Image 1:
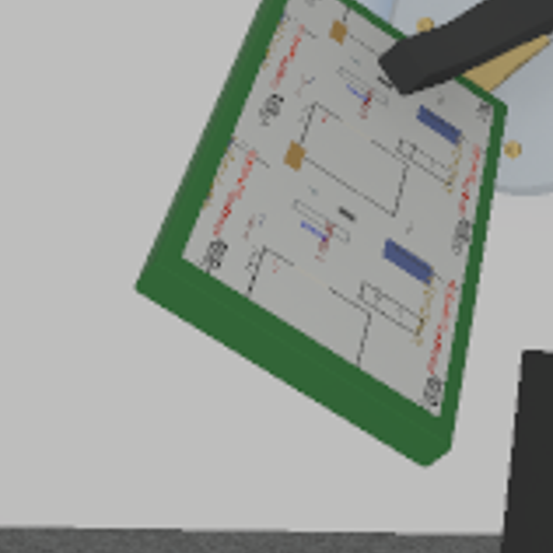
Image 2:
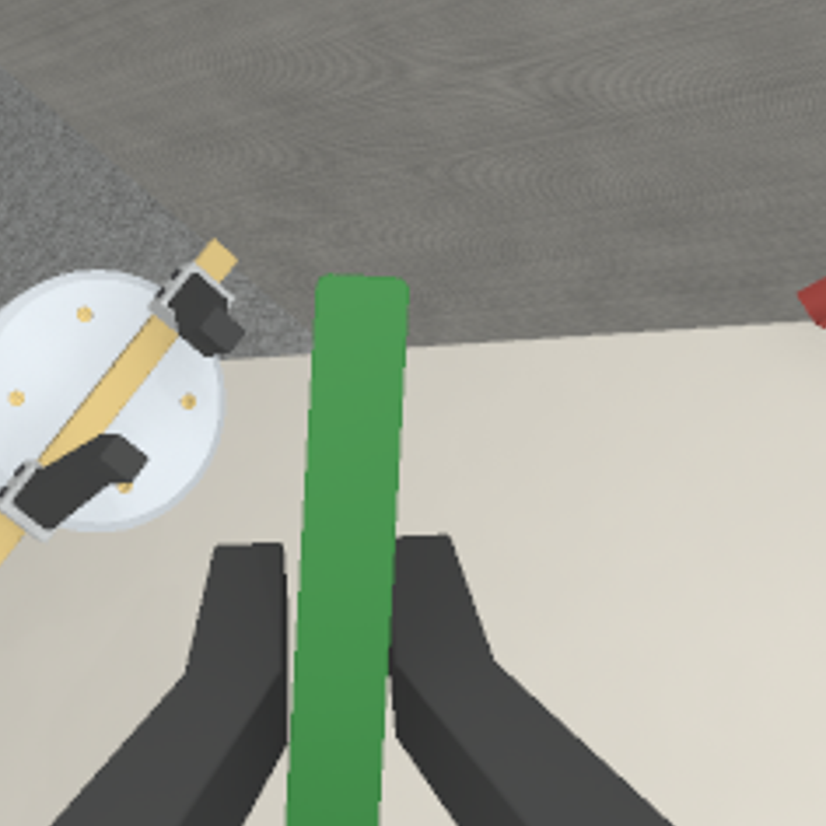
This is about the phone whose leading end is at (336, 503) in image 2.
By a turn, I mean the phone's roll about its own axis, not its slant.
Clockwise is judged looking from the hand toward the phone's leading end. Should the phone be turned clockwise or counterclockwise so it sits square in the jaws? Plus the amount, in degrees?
counterclockwise, 6.4 degrees
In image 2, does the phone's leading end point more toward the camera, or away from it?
away
